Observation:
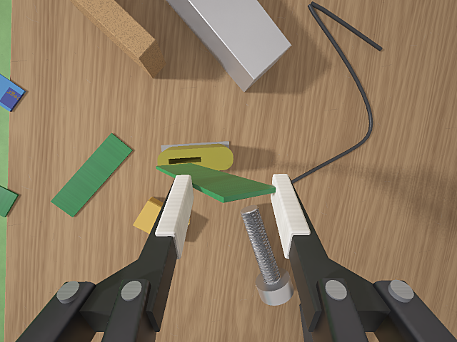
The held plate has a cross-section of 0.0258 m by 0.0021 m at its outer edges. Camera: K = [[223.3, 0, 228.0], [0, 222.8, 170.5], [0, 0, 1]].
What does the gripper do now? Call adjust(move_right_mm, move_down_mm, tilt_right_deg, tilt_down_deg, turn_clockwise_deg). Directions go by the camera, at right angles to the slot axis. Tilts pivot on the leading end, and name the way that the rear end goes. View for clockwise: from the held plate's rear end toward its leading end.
adjust(5.6, 1.6, -24, 2, -3)
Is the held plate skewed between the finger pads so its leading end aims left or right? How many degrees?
left, 33°
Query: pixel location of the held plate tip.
[174, 165]
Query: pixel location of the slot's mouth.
[185, 160]
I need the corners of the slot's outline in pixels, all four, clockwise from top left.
[168, 159], [201, 156], [201, 161], [169, 164]
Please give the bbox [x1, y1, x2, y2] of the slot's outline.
[168, 156, 201, 164]
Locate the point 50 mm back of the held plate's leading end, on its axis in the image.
[204, 177]
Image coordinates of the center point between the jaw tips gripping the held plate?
[231, 186]
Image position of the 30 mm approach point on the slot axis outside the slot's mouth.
[182, 166]
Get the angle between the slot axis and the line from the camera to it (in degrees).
9°
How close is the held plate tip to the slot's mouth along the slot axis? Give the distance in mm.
Can't tell exactly when looking along the axis: about 29 to 50 mm. A look from the side would help.
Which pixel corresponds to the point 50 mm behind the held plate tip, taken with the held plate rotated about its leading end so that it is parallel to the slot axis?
[163, 182]
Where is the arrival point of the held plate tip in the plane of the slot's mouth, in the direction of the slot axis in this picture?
[178, 158]
